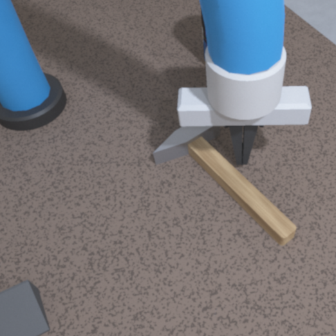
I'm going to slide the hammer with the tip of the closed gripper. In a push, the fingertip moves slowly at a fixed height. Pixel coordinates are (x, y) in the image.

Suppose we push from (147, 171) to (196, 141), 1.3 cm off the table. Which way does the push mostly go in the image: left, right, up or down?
right

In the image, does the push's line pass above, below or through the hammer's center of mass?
Through it

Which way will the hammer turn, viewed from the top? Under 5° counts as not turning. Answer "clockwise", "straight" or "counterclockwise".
straight
